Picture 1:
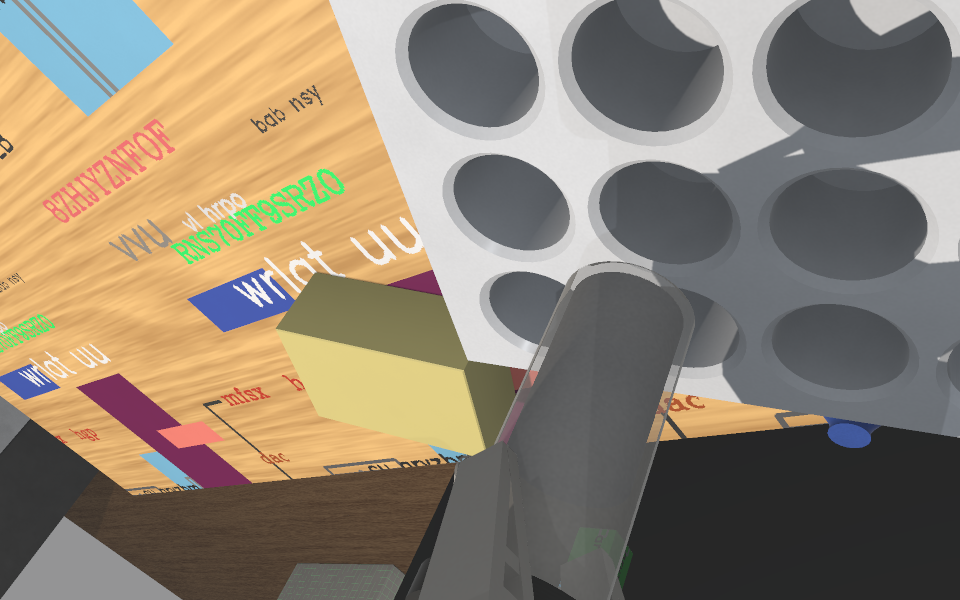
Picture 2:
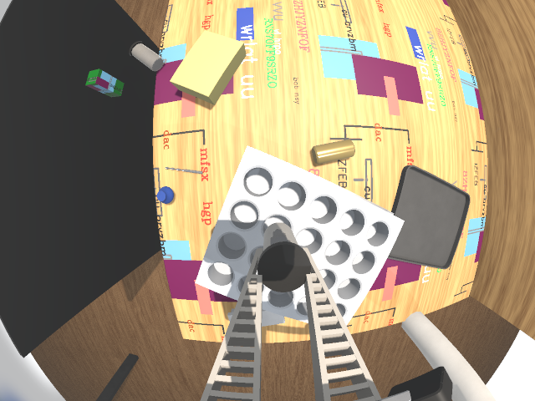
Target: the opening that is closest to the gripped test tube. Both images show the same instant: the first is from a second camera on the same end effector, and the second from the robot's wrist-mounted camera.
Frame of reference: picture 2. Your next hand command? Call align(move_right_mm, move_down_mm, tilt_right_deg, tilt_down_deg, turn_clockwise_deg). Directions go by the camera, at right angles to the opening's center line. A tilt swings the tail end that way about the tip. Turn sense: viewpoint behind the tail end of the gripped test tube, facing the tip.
align(0.0, 0.1, 0, 0, 0)
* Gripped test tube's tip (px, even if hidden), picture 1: x=629, y=306
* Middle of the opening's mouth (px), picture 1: x=661, y=221
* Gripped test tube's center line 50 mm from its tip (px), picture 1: x=545, y=528
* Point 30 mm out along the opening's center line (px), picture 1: x=622, y=324
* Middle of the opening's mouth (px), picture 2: x=277, y=229
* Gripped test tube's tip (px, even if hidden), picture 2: x=278, y=236
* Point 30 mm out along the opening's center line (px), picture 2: x=278, y=238
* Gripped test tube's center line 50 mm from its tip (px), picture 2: x=282, y=257
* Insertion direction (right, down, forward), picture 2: [0.00, -0.12, 0.99]
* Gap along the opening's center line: 25.2 mm
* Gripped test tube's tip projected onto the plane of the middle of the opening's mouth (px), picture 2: x=277, y=229
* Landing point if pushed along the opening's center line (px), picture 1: x=661, y=221

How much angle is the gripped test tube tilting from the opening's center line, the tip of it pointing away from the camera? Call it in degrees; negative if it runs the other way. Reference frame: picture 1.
0.0
